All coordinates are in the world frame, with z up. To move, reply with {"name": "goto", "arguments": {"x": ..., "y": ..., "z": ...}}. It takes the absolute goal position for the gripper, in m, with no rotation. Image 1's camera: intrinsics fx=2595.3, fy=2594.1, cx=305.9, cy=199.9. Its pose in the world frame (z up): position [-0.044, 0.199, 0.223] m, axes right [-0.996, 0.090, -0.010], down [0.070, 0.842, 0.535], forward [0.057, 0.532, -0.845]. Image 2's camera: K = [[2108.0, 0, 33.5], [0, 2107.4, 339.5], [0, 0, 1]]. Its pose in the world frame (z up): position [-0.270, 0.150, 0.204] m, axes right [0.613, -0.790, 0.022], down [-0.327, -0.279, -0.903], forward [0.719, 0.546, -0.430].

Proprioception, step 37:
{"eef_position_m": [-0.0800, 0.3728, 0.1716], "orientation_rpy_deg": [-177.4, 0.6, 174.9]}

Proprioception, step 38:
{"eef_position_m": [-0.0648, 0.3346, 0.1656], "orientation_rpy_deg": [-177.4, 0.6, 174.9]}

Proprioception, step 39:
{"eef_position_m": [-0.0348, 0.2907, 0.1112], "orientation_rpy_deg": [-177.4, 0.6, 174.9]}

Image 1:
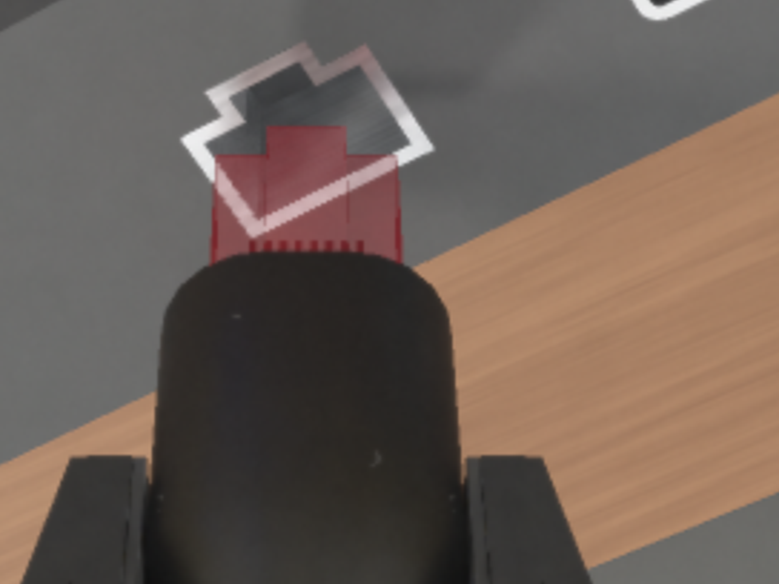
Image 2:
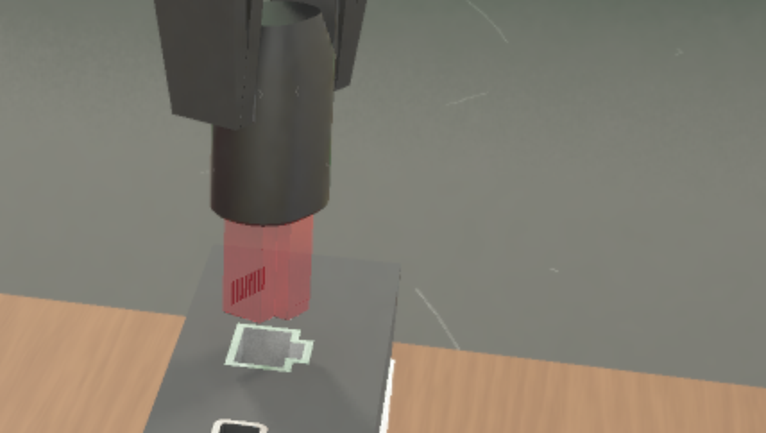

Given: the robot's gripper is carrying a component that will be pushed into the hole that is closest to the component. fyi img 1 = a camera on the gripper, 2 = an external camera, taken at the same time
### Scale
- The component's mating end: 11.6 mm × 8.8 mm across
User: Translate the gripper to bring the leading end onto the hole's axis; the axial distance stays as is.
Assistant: {"name": "goto", "arguments": {"x": -0.0348, "y": 0.2907, "z": 0.1112}}

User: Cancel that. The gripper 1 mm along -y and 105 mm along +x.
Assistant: {"name": "goto", "arguments": {"x": 0.0702, "y": 0.2897, "z": 0.1112}}

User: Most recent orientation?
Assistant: [-177.4, 0.6, 174.9]
